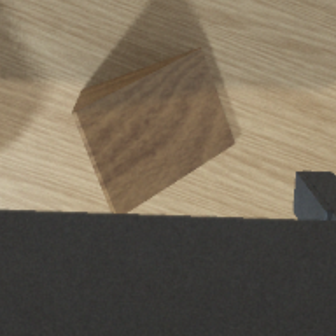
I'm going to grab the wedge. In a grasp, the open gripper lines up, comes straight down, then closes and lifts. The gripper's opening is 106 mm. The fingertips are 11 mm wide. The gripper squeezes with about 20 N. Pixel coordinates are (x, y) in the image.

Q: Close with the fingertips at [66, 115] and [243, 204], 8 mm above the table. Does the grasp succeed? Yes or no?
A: No
